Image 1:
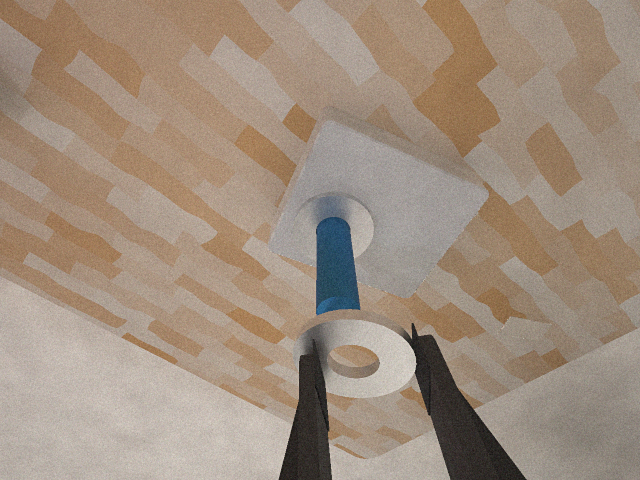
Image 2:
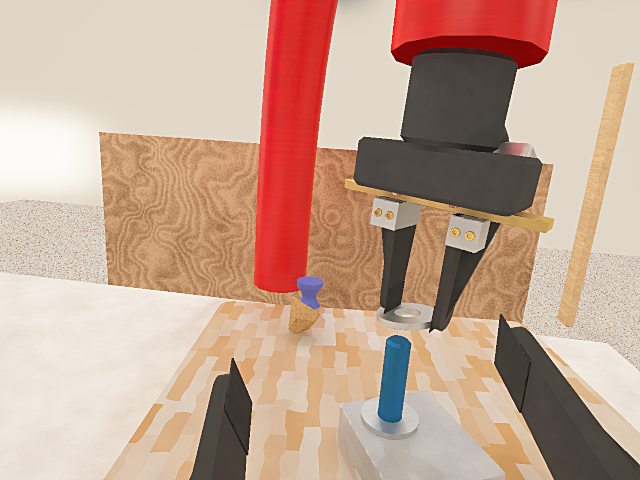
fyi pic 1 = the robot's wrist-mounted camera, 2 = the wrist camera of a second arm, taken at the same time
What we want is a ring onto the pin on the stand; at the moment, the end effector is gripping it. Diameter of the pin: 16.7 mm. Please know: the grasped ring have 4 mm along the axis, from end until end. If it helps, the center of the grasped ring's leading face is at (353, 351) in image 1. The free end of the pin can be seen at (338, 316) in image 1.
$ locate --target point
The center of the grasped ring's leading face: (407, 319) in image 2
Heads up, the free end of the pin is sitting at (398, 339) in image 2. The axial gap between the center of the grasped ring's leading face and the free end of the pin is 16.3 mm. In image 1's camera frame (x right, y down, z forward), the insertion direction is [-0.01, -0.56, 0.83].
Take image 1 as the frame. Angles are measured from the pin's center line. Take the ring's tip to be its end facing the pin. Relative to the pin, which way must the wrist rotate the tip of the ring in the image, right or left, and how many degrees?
Left, 7 degrees

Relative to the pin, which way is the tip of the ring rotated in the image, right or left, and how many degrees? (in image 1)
Right, 7 degrees
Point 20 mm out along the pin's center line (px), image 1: (341, 361)
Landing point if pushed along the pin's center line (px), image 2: (404, 341)
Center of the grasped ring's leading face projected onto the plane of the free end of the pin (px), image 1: (350, 315)
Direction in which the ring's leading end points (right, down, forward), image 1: [0.12, -0.58, 0.81]
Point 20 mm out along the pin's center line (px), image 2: (402, 311)

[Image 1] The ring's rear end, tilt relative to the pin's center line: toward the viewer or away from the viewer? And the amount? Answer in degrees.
Away, 1°

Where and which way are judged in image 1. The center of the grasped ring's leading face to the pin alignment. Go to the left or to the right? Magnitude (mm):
Left, 4 mm

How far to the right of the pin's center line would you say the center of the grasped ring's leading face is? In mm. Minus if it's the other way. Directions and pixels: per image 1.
+4
